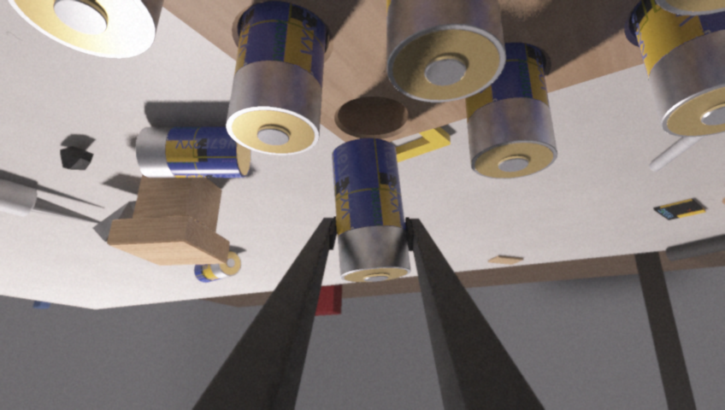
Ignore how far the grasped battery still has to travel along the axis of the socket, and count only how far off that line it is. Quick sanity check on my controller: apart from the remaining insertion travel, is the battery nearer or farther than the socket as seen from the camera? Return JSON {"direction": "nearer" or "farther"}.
{"direction": "farther"}

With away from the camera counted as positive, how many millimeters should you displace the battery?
-5 mm

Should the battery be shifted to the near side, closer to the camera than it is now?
Yes

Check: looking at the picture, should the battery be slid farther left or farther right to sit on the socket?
Farther right

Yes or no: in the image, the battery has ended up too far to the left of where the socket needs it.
Yes

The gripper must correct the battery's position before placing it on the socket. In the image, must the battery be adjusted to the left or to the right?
To the right

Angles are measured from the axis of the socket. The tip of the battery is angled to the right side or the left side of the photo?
It is angled to the left side.

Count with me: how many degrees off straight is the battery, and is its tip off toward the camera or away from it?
2 degrees, toward the camera.
